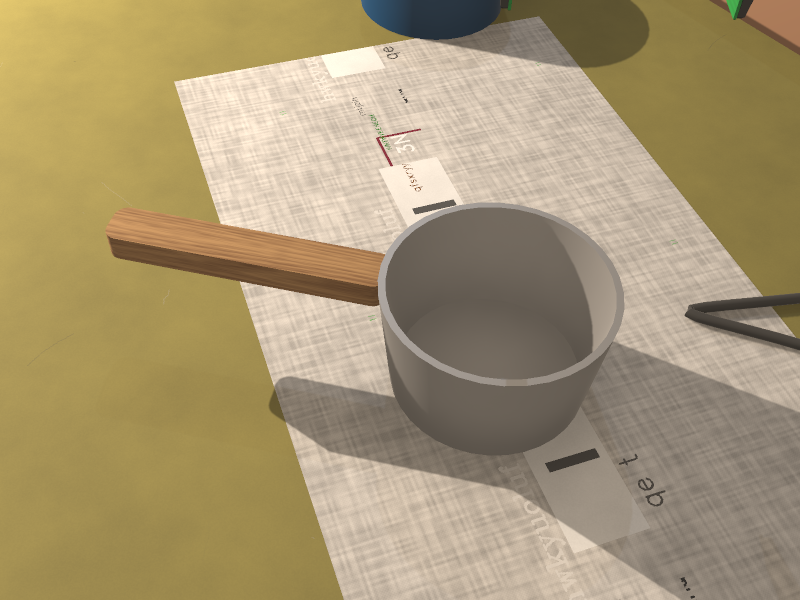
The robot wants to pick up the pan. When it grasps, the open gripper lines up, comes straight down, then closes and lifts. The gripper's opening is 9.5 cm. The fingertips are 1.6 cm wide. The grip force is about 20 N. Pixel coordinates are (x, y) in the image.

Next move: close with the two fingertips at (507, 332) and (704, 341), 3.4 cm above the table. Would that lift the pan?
Yes
